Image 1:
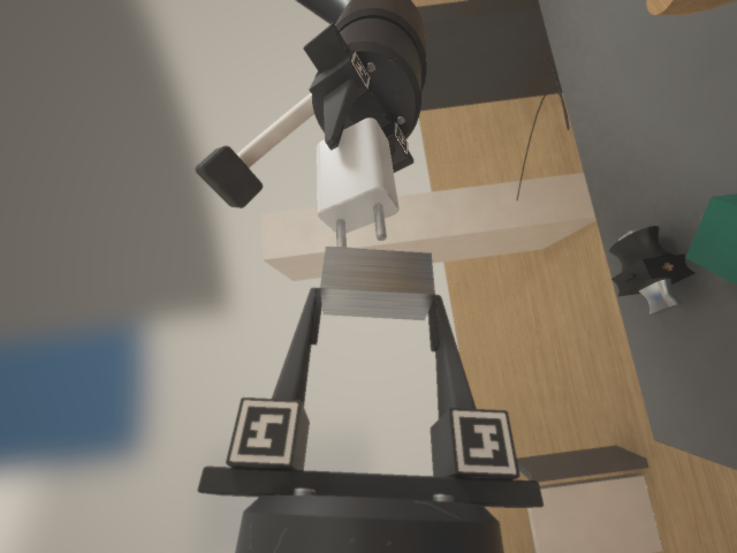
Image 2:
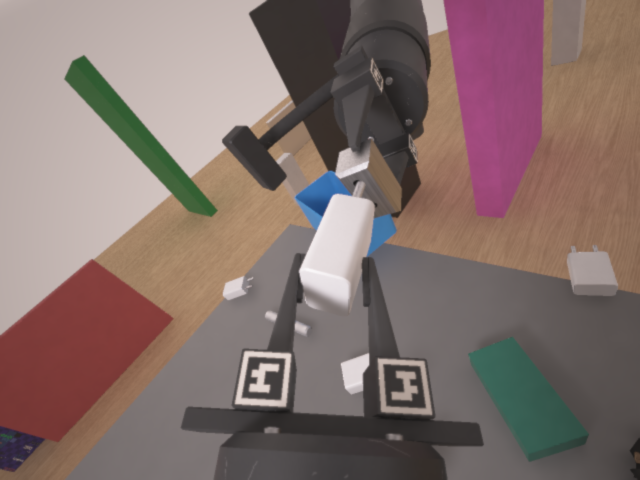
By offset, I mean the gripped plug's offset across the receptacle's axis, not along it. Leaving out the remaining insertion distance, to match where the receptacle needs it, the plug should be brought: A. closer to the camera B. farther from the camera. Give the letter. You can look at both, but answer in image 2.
B
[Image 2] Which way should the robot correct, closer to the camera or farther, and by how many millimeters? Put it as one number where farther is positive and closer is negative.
+4.2 mm
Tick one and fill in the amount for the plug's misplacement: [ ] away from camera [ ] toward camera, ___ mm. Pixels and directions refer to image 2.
Toward camera, 4.2 mm
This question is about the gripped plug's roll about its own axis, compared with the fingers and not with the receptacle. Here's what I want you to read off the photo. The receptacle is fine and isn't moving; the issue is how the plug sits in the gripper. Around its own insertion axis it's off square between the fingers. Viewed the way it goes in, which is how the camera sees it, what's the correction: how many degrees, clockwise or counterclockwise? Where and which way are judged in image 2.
5.7 degrees clockwise
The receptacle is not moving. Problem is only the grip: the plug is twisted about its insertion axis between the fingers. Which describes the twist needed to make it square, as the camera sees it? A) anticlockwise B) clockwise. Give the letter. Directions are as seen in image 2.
B
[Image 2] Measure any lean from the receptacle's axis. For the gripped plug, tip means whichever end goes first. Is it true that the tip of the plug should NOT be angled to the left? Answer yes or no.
no
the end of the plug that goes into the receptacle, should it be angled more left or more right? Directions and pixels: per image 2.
left
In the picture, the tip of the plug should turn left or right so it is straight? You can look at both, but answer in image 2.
left
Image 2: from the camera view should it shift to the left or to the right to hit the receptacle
to the right
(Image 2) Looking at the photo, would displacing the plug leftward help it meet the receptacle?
No
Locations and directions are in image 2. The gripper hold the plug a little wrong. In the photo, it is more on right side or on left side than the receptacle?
Left side
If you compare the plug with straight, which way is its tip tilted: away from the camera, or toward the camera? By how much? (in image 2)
Away from the camera, 2.6 degrees
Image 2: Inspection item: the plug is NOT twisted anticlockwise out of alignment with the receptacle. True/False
True
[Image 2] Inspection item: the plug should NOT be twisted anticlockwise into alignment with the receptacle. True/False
False
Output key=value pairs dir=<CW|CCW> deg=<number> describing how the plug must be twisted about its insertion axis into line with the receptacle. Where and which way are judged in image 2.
dir=CCW deg=30.7
